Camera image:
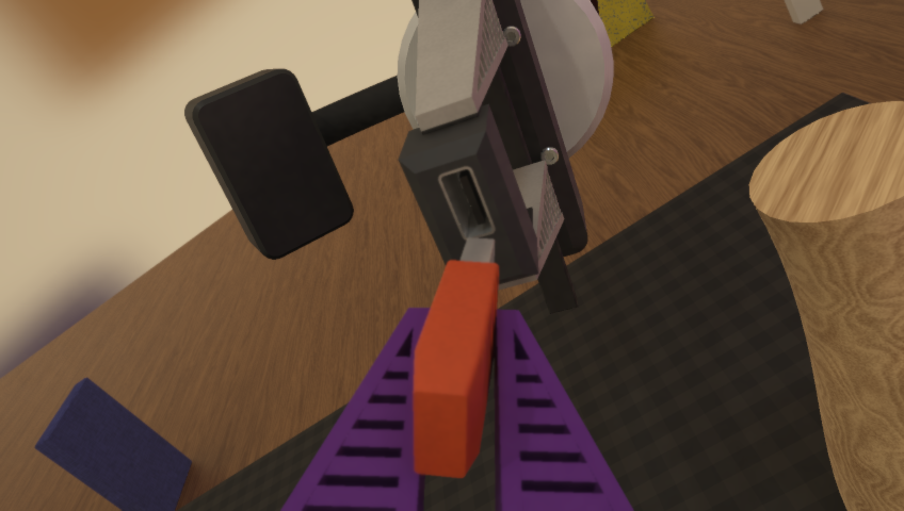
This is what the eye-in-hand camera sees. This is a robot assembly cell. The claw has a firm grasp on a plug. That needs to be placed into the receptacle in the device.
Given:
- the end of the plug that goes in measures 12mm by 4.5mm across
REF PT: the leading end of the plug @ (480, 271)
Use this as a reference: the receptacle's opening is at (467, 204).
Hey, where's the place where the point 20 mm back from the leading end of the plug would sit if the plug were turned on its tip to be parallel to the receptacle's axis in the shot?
(473, 349)

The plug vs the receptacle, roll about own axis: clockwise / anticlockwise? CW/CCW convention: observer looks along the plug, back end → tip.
Clockwise

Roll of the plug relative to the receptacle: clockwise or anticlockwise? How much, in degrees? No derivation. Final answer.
21° clockwise

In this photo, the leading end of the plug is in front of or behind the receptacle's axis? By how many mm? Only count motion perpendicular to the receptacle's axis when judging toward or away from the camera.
6.7 mm behind

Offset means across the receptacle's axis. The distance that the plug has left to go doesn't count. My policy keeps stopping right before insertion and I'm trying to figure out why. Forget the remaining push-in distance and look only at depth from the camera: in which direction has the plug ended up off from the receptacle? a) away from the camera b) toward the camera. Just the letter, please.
a

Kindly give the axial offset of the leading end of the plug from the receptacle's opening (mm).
10.5

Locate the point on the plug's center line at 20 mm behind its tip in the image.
(465, 330)

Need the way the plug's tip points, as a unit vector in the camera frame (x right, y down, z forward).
[0.14, -0.38, 0.92]

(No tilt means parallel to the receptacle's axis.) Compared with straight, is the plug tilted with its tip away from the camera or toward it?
It's tilted with its tip away from the camera.

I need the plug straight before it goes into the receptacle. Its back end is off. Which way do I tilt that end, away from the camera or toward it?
Away from the camera.

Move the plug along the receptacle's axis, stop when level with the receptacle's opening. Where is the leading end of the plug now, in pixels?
(482, 240)

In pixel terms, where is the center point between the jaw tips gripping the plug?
(463, 325)

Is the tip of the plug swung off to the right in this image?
Yes.
